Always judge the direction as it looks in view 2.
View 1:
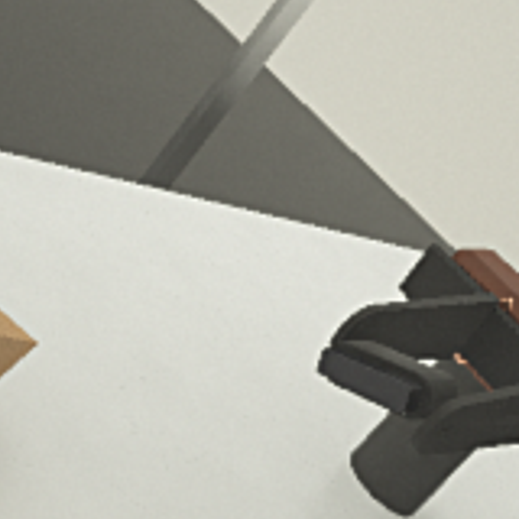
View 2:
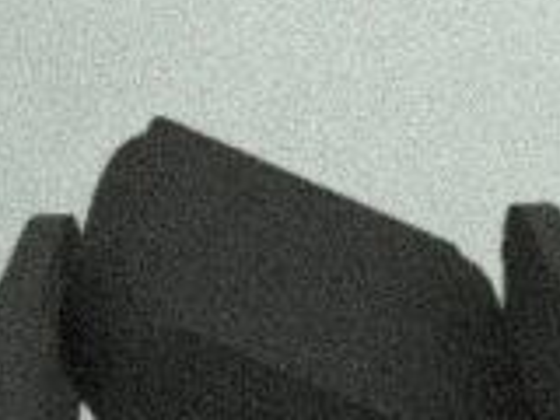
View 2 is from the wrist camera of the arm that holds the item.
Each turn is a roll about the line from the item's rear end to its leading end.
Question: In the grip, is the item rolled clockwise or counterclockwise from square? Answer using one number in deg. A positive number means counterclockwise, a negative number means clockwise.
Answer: -25.0
